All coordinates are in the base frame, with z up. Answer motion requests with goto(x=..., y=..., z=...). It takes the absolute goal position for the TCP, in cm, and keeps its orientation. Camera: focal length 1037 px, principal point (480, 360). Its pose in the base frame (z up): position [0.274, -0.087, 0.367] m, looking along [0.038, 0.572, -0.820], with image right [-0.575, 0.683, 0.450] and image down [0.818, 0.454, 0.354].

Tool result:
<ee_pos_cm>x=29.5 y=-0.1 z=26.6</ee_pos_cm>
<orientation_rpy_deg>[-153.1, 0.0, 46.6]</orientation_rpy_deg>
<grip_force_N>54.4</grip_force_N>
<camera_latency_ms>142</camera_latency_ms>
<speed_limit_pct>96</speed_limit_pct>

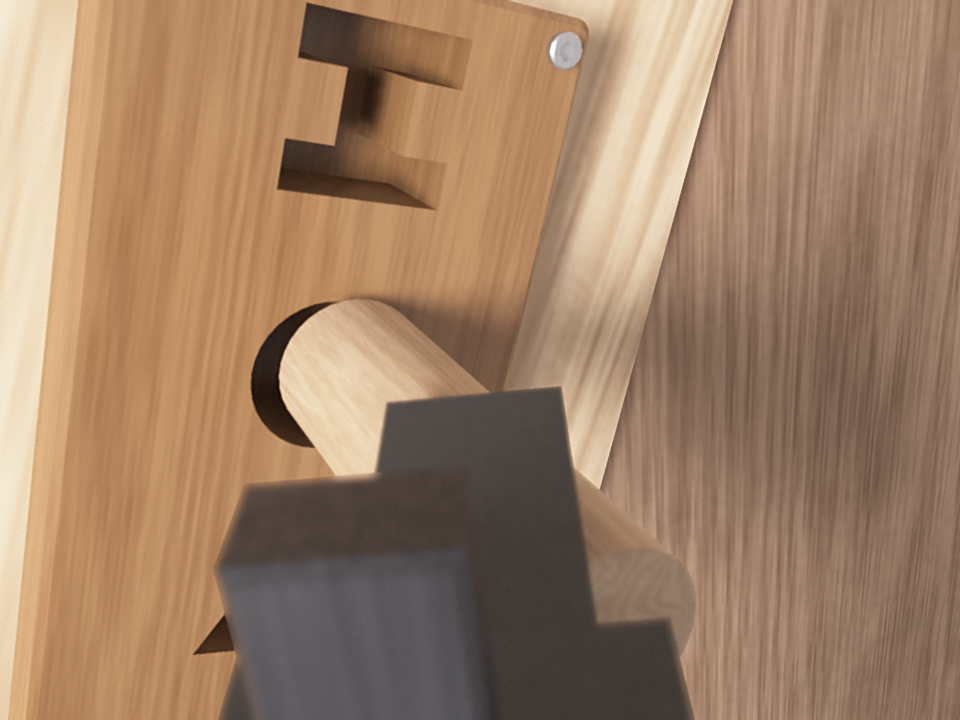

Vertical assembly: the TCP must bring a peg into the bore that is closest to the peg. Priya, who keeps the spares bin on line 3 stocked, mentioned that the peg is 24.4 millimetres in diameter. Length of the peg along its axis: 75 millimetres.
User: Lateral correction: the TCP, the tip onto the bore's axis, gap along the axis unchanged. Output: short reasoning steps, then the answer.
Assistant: Now at x=29.5 y=-0.1 z=26.6
Move by x=0.3 y=-0.2 z=0.0
x: 29.5 + 0.3 = 29.8
y: -0.1 - 0.2 = -0.3
z: 26.6 + 0.0 = 26.6
Final answer: goto(x=29.8, y=-0.3, z=26.6)
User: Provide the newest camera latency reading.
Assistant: 142 ms
